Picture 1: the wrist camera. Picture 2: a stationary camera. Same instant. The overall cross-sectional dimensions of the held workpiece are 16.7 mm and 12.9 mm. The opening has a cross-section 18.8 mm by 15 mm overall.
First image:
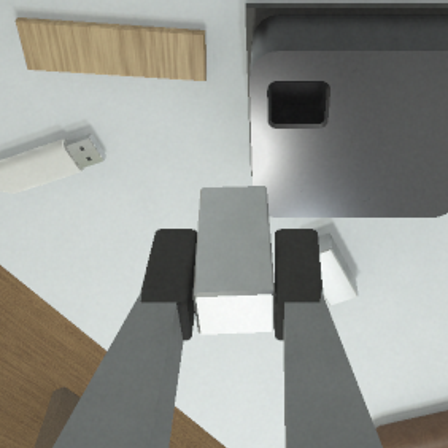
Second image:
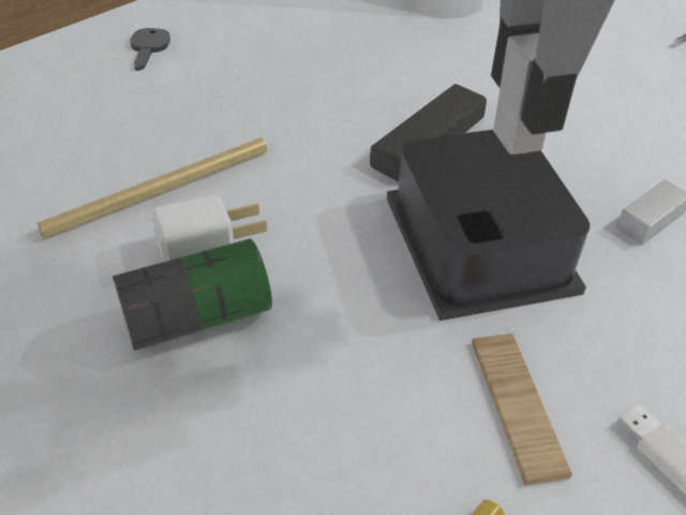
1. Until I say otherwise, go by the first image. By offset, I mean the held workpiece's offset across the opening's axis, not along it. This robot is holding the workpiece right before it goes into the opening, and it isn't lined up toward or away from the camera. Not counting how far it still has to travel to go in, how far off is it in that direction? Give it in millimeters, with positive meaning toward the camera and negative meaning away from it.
+2 mm
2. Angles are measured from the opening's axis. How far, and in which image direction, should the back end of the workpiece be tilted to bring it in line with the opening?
3.2° to the left
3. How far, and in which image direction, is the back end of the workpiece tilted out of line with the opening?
3.2° to the right
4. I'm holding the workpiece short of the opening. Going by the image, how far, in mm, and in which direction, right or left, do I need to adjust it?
19 mm, right
